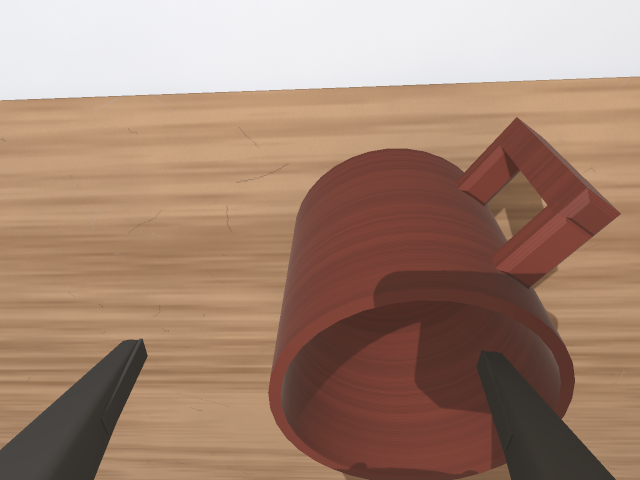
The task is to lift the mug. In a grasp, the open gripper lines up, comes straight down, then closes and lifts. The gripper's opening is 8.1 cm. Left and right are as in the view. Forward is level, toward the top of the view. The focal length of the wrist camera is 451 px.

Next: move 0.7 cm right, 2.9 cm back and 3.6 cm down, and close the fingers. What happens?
It's held firmly, and lifts cleanly.
